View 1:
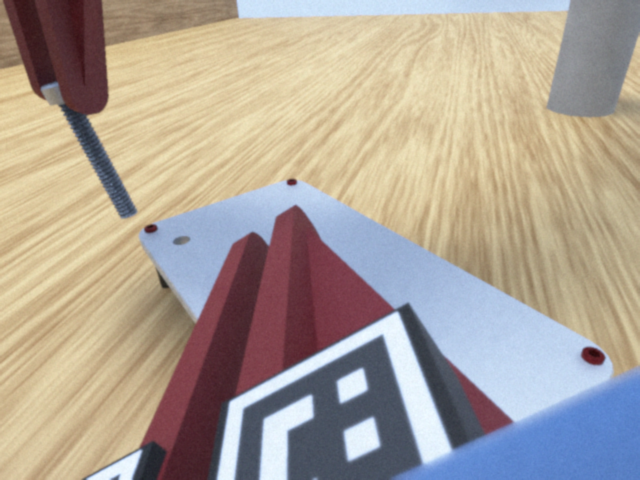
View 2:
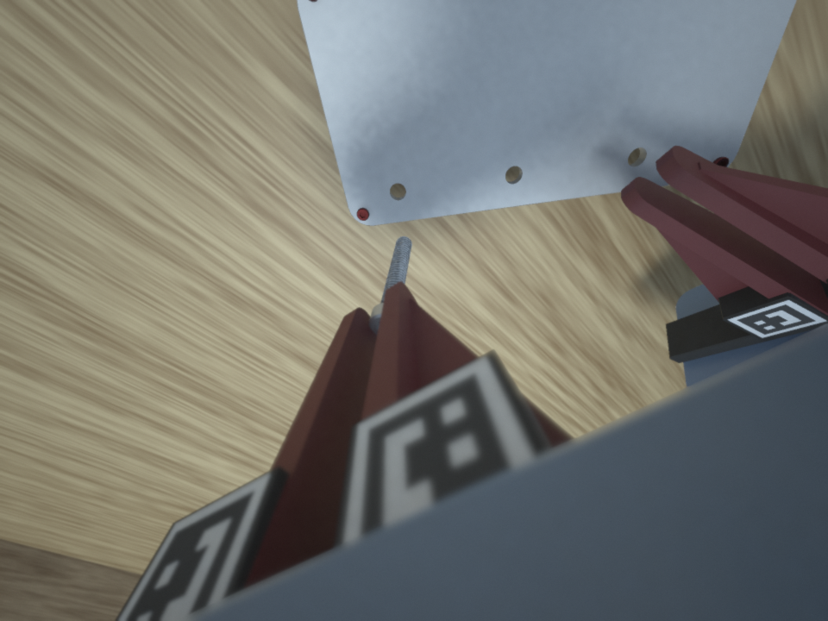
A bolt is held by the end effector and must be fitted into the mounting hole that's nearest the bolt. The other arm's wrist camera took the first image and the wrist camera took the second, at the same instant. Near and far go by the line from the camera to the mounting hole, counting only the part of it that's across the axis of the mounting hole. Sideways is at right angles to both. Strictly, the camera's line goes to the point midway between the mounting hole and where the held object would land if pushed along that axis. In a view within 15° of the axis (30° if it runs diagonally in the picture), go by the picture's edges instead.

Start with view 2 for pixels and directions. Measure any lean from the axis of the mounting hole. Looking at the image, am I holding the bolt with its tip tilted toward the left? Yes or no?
No
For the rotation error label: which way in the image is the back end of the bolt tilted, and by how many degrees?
Left, 3°
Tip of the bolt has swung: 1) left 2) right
2
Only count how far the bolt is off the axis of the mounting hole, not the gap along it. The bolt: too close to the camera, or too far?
Too far
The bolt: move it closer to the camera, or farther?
Closer
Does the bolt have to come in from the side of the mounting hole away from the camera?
Yes
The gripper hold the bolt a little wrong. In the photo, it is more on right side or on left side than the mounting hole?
Right side
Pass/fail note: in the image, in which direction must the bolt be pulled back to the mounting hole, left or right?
Left
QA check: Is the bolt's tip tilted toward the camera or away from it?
The tip is tilted 10° toward the camera.
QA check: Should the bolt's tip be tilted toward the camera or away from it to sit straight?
The tip should be tilted 10° away from the camera.
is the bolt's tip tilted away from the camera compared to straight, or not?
no
